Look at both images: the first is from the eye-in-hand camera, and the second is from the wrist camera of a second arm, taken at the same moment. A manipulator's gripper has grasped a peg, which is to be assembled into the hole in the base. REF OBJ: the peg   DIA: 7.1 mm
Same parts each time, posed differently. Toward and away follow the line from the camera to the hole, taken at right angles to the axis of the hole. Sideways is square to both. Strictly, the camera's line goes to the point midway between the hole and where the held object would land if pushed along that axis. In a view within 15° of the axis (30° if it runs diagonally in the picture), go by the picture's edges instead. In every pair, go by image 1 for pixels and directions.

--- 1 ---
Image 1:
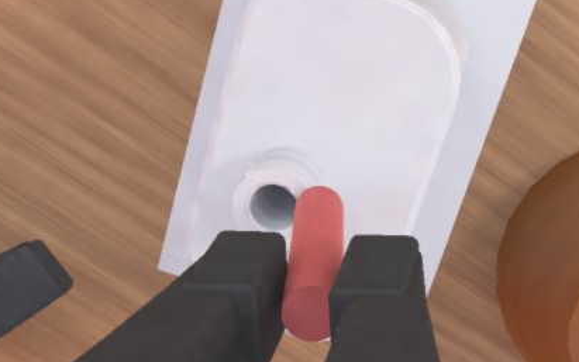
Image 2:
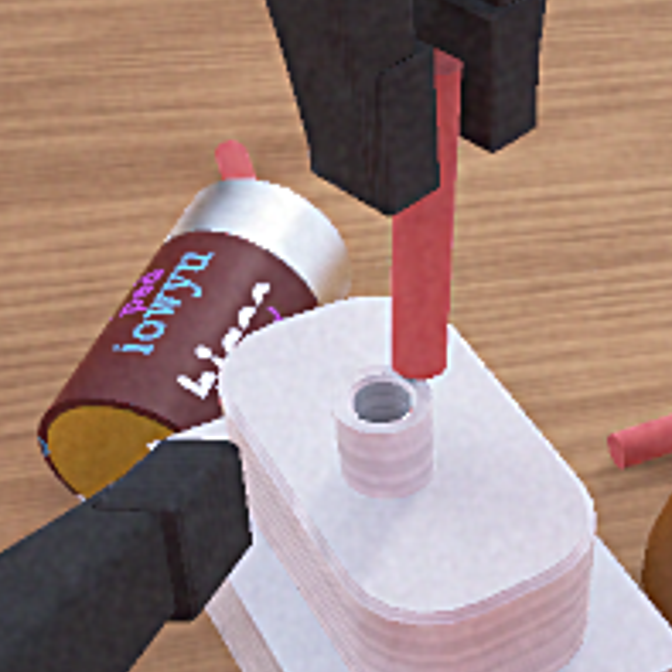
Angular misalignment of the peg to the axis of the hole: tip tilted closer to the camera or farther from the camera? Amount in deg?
6 deg farther
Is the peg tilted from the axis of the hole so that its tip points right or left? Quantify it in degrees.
7 deg left
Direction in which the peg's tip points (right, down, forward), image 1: [-0.13, -0.41, 0.90]
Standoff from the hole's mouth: 0.7 mm

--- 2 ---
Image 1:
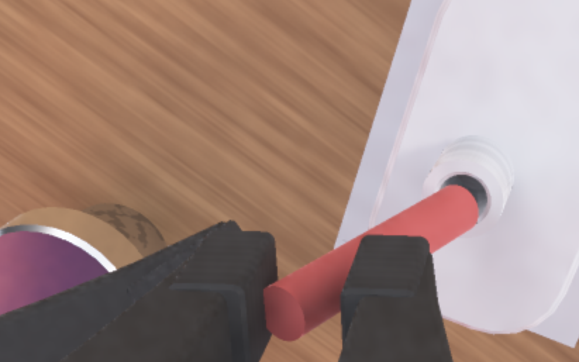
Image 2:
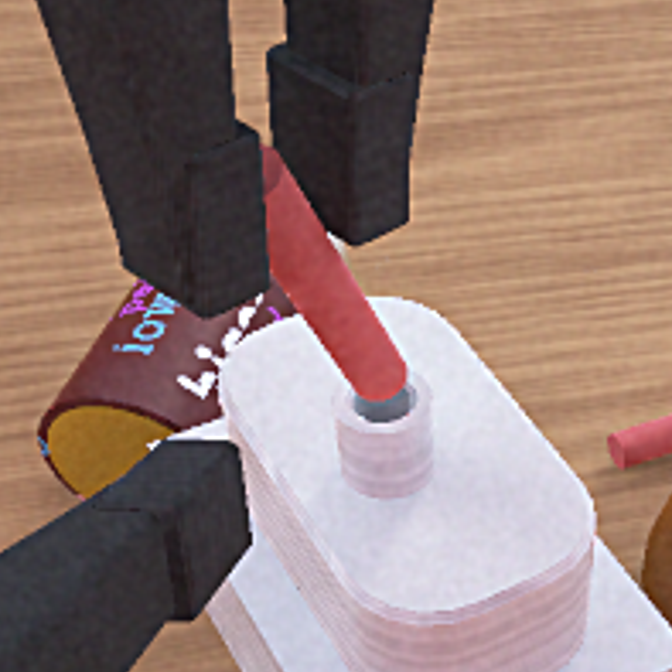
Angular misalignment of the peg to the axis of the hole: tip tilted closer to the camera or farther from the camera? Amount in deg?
10 deg closer
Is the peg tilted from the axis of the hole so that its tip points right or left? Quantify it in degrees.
19 deg right
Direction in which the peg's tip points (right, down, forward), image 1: [0.50, -0.40, 0.77]
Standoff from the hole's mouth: 3.8 mm

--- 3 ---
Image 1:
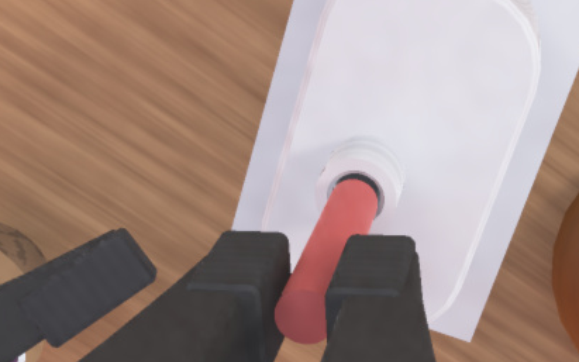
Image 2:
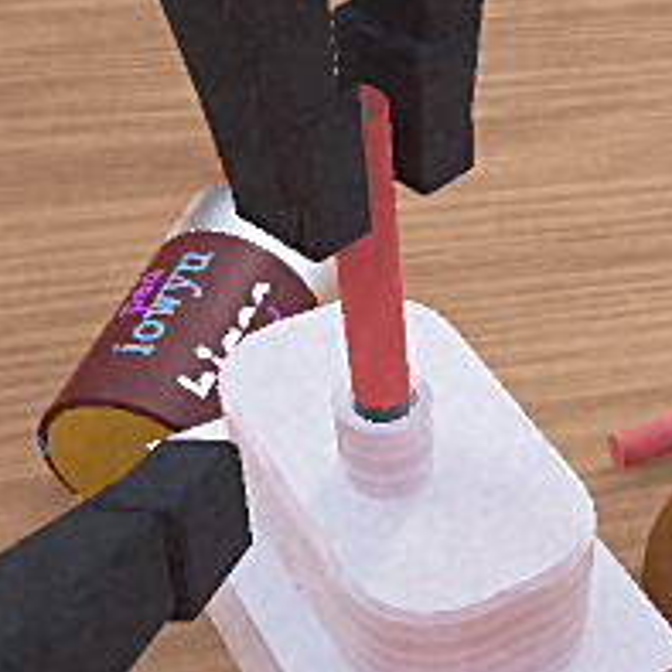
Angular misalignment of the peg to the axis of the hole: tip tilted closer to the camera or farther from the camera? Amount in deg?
0 deg
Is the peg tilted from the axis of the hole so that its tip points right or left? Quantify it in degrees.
0 deg
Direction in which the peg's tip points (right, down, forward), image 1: [0.03, -0.44, 0.90]
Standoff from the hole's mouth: 1.9 mm

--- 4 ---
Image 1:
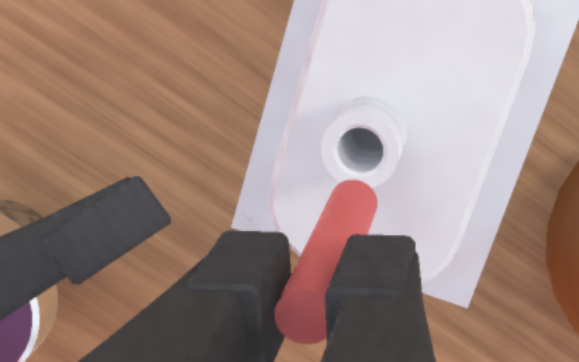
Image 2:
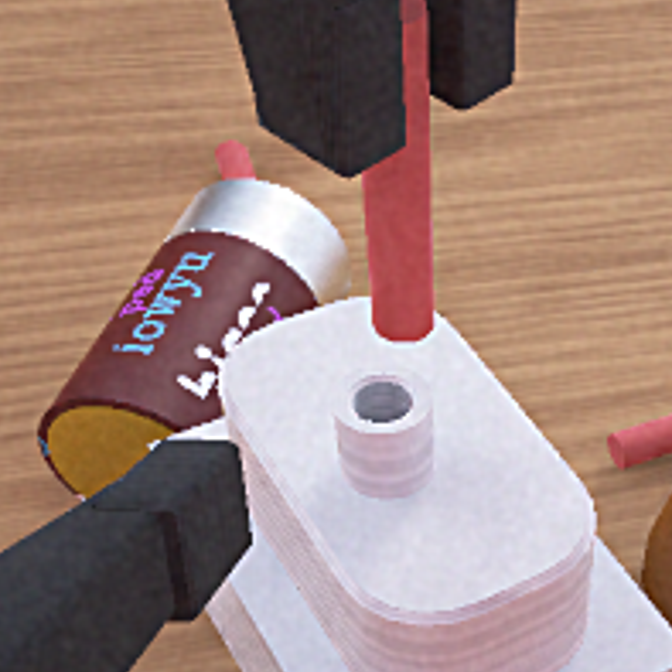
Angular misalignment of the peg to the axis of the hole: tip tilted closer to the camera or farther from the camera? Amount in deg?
2 deg closer
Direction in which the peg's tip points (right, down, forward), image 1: [0.03, -0.44, 0.90]
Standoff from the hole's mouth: 14.1 mm

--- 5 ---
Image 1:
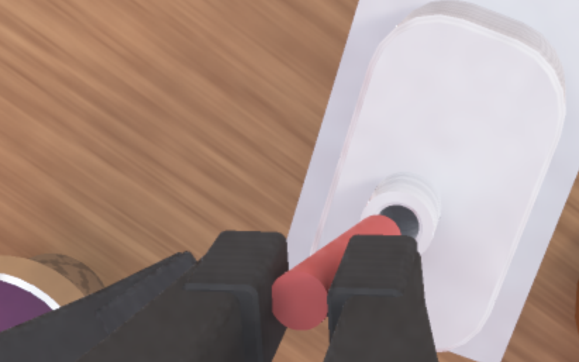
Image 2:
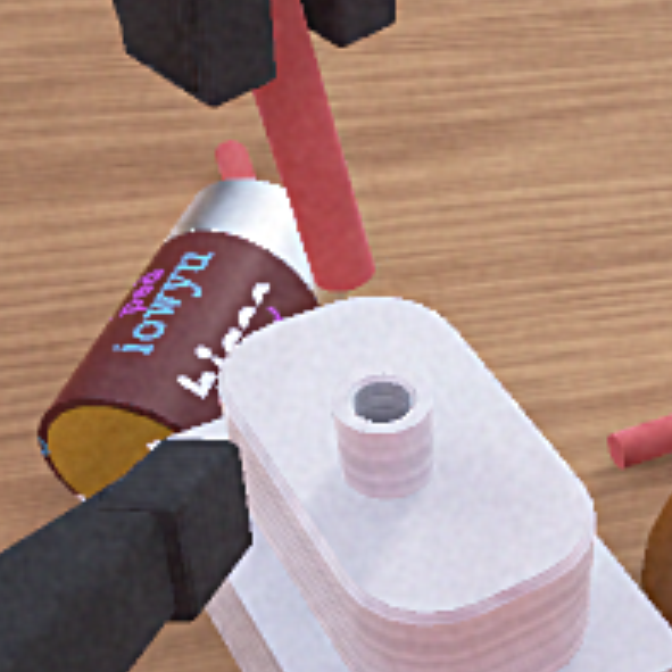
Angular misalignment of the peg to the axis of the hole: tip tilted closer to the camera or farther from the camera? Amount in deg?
5 deg farther
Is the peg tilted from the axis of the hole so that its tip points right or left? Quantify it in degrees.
7 deg right
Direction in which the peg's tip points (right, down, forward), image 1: [0.13, -0.26, 0.96]
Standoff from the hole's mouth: 17.6 mm

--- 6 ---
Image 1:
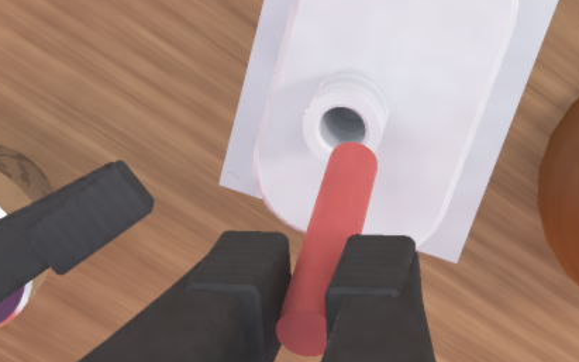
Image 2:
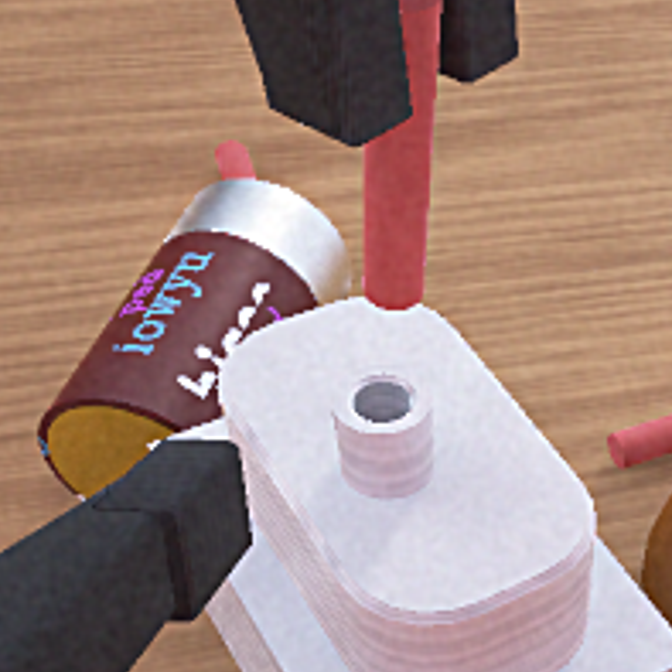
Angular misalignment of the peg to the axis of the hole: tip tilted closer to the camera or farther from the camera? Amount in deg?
7 deg closer
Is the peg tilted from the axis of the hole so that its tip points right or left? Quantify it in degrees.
3 deg left
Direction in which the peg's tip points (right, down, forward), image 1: [0.04, -0.62, 0.78]
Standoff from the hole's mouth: 14.5 mm
